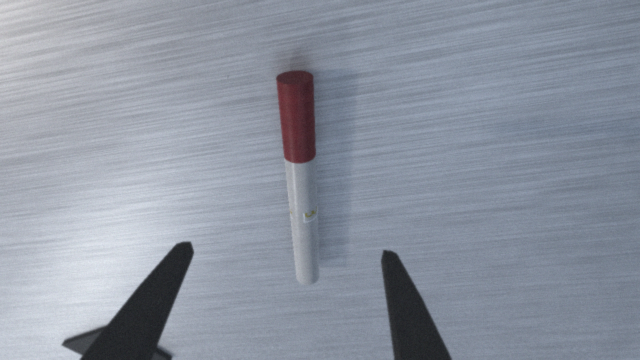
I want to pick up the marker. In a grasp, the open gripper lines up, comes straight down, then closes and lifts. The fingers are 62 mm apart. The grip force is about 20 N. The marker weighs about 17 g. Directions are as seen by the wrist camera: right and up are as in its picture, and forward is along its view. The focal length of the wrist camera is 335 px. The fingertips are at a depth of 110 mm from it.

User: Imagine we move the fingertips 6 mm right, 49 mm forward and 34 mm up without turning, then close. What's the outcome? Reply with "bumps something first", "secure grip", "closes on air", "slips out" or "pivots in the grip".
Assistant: closes on air

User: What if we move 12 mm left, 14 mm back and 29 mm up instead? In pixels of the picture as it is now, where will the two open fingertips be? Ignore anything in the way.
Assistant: (132, 153) and (350, 163)
